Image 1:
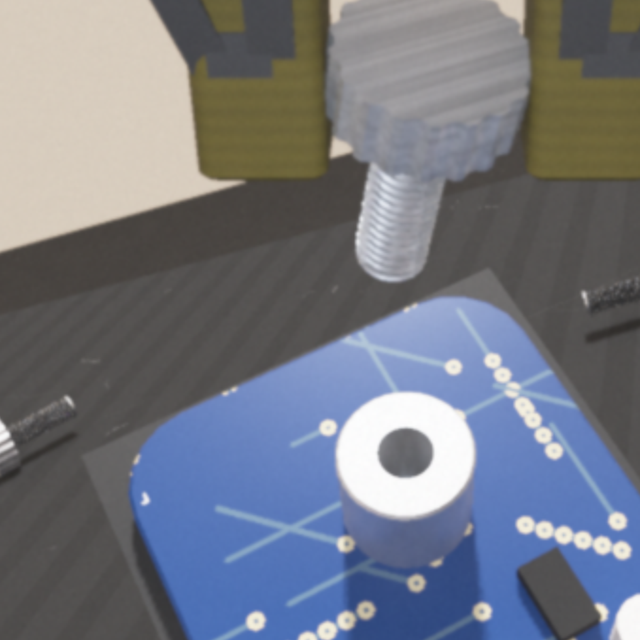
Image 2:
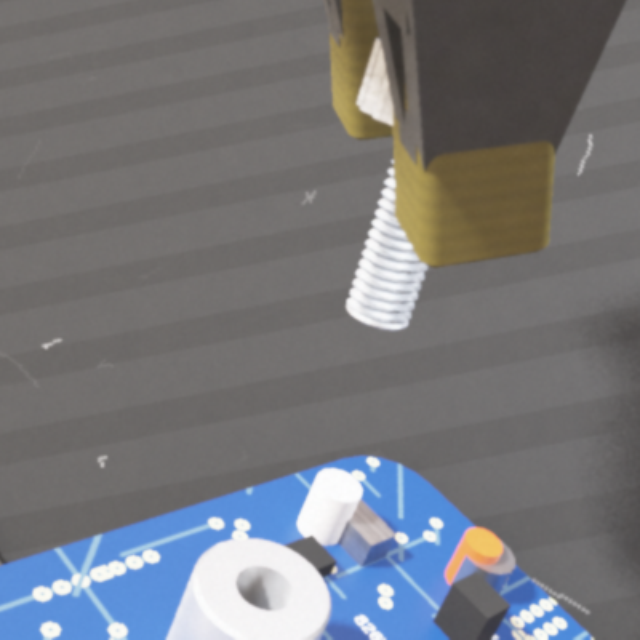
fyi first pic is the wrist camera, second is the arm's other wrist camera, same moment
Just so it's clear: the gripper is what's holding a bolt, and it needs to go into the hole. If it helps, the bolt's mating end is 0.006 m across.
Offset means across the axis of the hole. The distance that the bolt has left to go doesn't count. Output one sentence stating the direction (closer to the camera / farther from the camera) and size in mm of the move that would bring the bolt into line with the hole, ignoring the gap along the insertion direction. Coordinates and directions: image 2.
Move it 1 mm farther from the camera.

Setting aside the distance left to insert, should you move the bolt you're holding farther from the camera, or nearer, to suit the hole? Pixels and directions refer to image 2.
Farther

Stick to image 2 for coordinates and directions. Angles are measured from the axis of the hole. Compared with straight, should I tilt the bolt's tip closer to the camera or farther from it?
Farther from the camera.

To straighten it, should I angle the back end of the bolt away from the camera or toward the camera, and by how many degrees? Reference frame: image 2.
Toward the camera, 7 degrees

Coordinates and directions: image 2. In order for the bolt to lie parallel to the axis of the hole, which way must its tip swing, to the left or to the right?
left

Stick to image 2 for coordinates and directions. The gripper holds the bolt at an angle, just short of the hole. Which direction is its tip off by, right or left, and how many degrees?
Right, 5 degrees
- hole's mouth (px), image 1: [405, 452]
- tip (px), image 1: [390, 254]
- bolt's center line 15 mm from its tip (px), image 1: [415, 133]
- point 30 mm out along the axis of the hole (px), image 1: [400, 294]
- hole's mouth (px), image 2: [264, 587]
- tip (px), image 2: [376, 316]
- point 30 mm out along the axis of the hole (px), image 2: [366, 354]
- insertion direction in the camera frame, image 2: [-0.37, 0.84, 0.39]
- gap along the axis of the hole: 35 mm
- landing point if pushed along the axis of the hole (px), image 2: [257, 593]
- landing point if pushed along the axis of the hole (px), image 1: [398, 444]

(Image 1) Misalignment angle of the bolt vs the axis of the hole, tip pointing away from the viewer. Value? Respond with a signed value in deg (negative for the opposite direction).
-1
